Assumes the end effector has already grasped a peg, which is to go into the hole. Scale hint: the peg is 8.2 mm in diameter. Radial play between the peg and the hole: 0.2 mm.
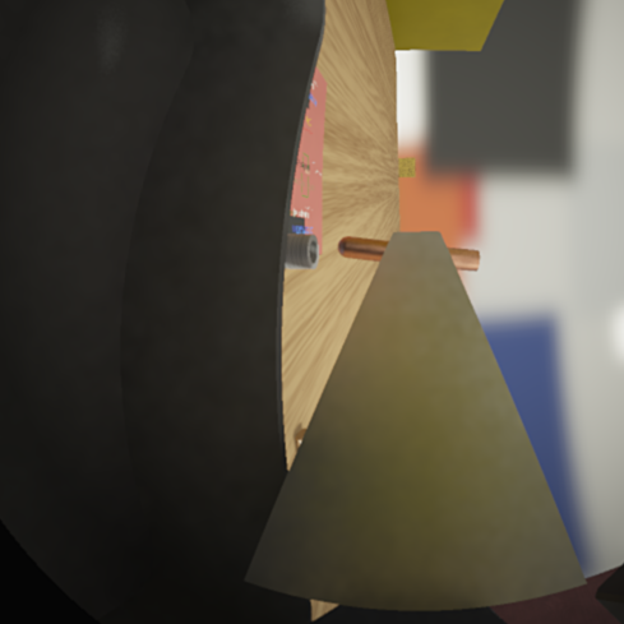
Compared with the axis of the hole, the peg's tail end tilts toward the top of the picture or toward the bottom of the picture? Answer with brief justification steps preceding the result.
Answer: Tip at (337, 245)
50 mm back along its center line: (469, 260)
If it were straight, that would be at (472, 243)
The difference has a component of 16.6 px toward the bottom of the picture
At about 2.67 px/mm, that's 16.6 / 2.67 = 6.2 mm
Its tail end leans asin(6.2 / 50) = 7° that way, so its tip points toward the top of the picture
Answer: down
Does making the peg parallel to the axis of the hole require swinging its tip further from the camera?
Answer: yes
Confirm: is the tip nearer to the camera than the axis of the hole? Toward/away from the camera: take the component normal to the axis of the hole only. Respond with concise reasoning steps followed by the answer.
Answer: Tip at (337, 245), hole at (313, 251)
Gap along the axis ≈ 8.8 mm
Pushed straight in, it lands at (315, 245)
Its miss has a component of 2.3 px further from the camera
Scale that way ≈ 0.86 px/mm
Offset = 2.3 / 0.86 = 2.7 mm
Answer: no
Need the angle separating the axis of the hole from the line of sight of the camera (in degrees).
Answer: 71°
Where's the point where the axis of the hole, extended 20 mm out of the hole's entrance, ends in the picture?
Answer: (366, 251)
